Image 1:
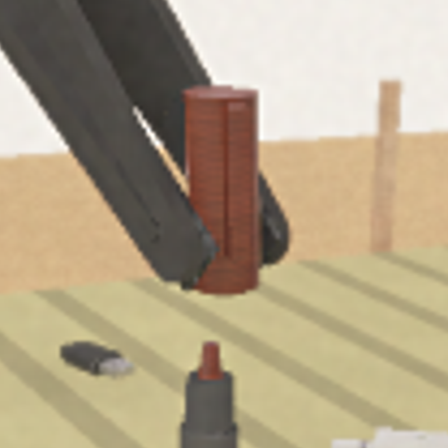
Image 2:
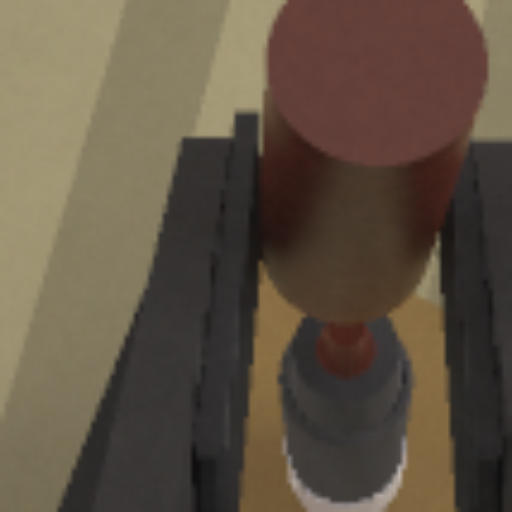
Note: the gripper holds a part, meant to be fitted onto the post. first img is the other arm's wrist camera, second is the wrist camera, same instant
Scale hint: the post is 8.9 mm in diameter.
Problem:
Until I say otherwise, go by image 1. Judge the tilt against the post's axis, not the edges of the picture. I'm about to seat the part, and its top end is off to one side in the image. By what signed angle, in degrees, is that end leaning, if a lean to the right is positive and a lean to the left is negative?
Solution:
-2°
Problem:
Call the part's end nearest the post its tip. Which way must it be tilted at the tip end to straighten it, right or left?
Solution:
left
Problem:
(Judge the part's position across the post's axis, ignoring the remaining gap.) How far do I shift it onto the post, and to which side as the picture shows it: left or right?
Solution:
2 mm to the left
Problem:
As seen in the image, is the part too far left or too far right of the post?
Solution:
Too far right
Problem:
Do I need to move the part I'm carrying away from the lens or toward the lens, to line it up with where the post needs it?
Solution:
I need to move it away from the lens.
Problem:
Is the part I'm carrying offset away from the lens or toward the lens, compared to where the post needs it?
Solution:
It's offset toward the lens.
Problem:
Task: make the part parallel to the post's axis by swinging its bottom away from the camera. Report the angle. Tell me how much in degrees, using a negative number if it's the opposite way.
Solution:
-2
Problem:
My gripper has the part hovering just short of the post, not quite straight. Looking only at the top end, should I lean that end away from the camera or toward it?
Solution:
Away from the camera.
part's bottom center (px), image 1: (224, 285)
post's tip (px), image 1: (210, 343)
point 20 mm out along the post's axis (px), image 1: (213, 229)
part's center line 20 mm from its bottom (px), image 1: (222, 167)
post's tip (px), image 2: (345, 328)
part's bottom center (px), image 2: (345, 240)
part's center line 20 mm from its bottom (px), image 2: (363, 139)
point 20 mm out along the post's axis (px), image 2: (346, 247)
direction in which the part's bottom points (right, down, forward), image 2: [-0.05, 0.46, 0.88]
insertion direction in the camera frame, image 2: [0.00, 0.47, 0.88]
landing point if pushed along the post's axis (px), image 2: (345, 284)
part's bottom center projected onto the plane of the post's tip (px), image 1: (223, 348)
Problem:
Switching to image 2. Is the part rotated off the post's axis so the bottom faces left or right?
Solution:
left
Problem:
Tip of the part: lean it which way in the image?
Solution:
Right
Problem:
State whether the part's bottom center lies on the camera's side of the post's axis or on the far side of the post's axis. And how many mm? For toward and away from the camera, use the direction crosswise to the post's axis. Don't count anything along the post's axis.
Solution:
3 mm to the far side
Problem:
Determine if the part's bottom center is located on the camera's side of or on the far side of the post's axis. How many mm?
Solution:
3 mm to the far side
